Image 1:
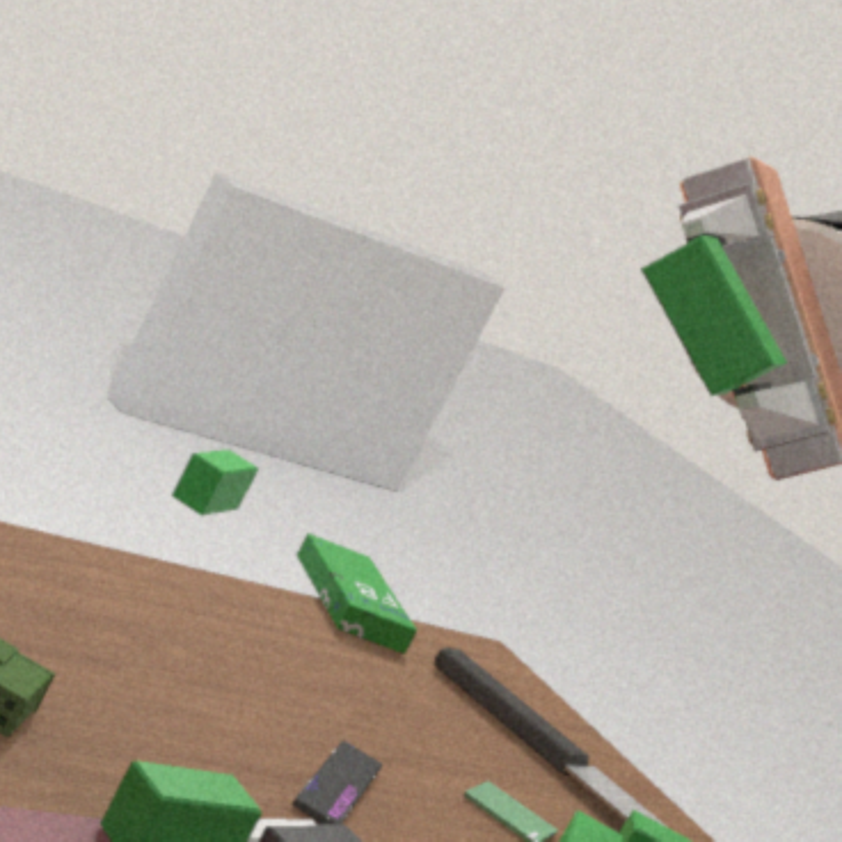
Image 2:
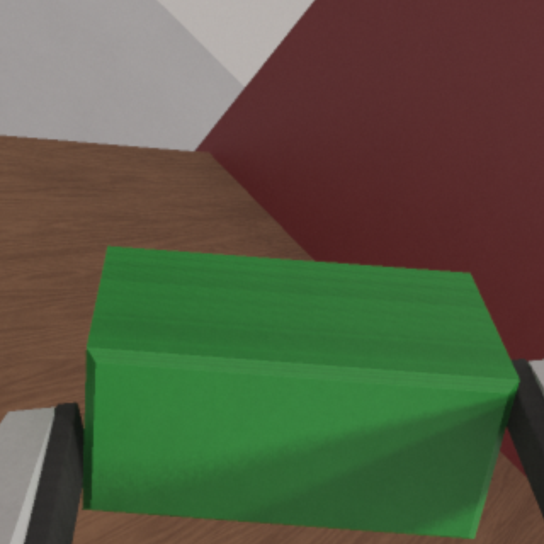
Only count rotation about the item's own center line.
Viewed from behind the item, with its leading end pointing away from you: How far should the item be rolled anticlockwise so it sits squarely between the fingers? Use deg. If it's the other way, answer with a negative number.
12

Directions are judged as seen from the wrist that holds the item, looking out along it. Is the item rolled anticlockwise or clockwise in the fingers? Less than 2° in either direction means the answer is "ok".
Clockwise

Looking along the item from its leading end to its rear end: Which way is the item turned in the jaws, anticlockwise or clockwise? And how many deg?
Anticlockwise, 12°
